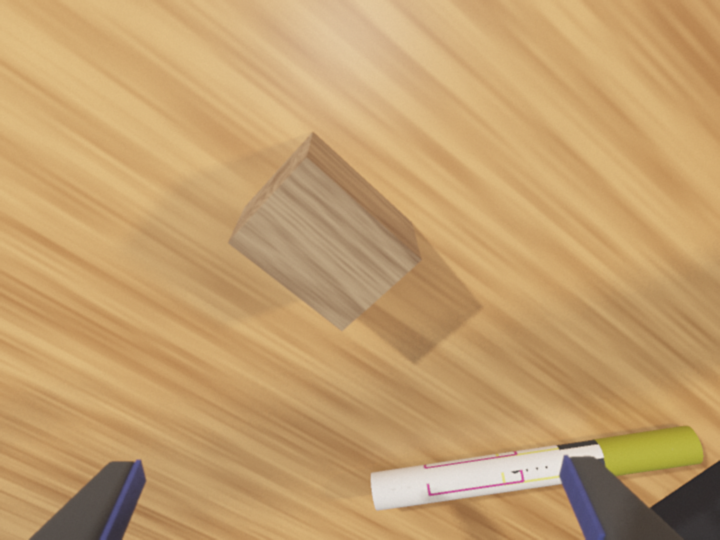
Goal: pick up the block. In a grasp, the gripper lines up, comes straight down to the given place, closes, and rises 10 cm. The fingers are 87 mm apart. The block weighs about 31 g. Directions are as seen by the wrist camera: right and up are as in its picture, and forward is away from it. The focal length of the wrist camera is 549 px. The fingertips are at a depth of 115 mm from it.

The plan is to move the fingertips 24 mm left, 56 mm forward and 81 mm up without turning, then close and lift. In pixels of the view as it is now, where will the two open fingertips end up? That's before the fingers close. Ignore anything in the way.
[137, 142] and [417, 141]

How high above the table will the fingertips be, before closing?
11 mm

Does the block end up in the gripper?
No.

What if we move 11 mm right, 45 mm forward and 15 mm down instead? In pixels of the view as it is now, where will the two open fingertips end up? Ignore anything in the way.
[242, 463] and [542, 460]

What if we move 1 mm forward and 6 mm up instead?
[145, 438] and [559, 433]
